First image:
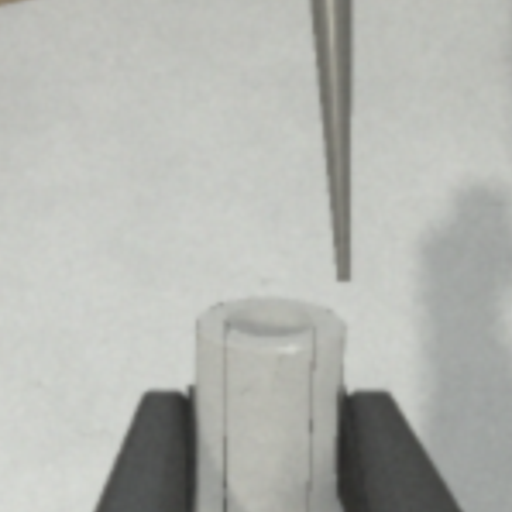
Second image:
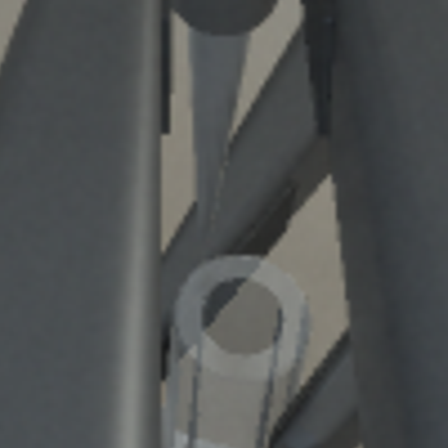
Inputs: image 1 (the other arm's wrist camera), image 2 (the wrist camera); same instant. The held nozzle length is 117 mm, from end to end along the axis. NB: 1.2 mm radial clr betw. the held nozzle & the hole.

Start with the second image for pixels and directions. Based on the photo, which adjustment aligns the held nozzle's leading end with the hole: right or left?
Right
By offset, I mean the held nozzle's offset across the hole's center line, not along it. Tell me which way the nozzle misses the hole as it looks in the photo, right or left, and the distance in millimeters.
Left, 5 millimeters
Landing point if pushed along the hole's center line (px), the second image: (201,264)
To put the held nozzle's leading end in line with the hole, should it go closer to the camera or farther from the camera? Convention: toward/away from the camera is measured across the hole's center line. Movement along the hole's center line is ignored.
Closer
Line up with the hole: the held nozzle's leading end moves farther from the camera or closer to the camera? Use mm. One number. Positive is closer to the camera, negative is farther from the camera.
5
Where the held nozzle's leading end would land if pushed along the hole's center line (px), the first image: (342,329)
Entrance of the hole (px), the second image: (242,316)
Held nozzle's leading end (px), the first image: (344,281)
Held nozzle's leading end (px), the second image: (203,239)
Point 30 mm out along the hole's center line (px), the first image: (276,19)
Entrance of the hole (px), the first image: (270,320)
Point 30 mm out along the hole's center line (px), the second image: (263,155)
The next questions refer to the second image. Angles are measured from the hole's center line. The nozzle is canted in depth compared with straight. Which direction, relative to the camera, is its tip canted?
Away from the camera
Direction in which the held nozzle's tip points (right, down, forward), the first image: [0.06, 0.99, 0.14]
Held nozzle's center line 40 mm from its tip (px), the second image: (217,62)
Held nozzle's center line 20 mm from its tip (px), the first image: (334,74)
